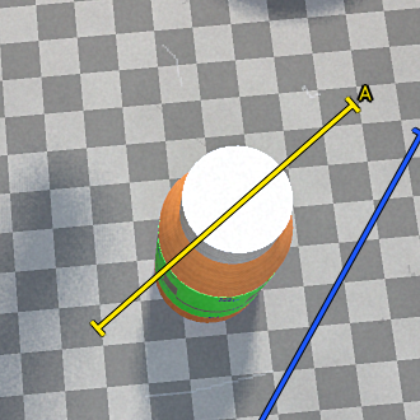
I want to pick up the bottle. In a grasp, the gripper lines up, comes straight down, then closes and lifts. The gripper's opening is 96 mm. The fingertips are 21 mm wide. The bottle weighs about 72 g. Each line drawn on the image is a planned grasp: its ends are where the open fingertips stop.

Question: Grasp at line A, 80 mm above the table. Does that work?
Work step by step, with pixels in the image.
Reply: Open fingertips: [97, 328] and [352, 104]
Way in: clear.
The fingers overlap it by 22 mm from their tips.
Width at the pads: 30 mm
Once gripped, the pads press on it about 20° from head-on.
Weight: about 72 g
Center of mass: [218, 243], 1 mm horizontally from the middle of where it's gripped
The pads can hold that.
Answer: Yes.
